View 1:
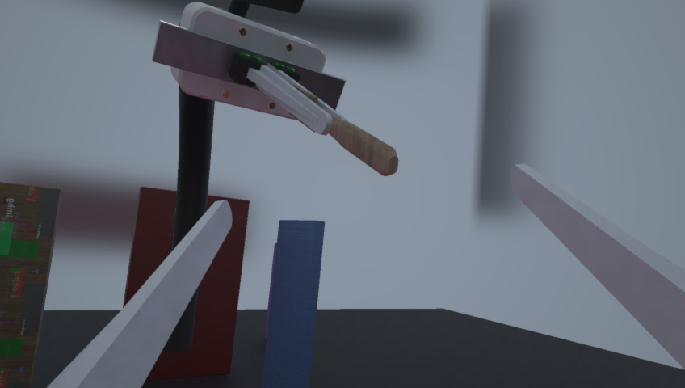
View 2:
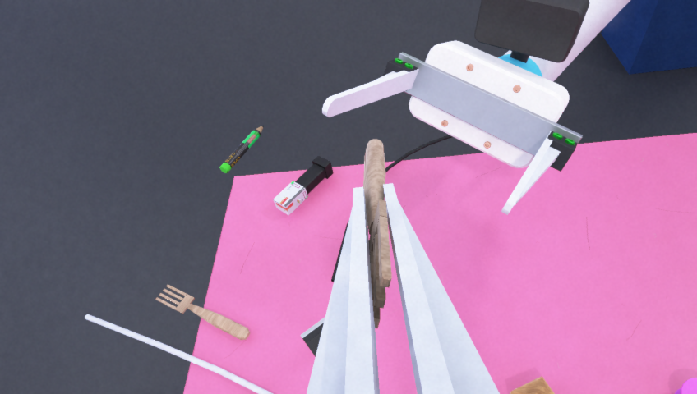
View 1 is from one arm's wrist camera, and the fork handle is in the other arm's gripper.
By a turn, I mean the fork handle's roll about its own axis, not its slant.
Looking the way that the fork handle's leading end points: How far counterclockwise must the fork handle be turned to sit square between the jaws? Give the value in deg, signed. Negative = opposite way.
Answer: 18.6
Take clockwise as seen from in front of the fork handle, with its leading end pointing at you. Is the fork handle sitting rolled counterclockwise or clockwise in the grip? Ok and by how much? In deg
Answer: counterclockwise, 18.6°
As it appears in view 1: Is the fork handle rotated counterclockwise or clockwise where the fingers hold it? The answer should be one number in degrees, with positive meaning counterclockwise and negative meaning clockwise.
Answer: 18.6
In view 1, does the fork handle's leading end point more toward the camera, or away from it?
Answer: toward
